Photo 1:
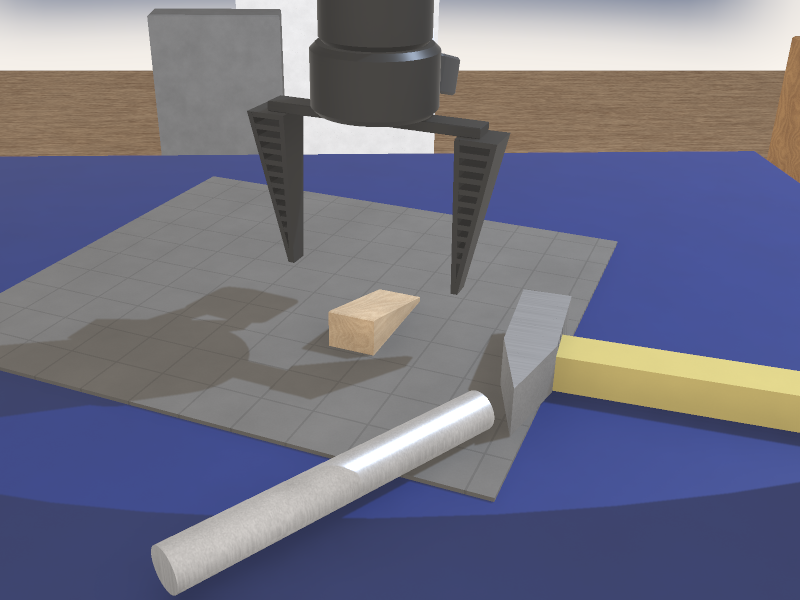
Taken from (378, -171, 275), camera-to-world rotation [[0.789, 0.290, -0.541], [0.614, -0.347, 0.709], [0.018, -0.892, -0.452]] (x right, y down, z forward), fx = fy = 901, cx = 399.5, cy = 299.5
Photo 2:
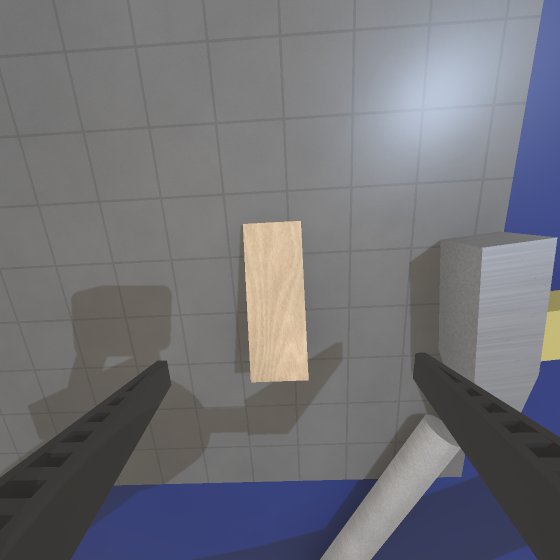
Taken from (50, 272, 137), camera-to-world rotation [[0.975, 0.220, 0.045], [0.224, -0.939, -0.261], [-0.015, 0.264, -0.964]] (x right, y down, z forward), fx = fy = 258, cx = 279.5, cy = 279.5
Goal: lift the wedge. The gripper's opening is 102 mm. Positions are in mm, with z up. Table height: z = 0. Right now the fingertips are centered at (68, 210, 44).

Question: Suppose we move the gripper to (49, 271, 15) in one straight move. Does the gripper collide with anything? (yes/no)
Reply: no
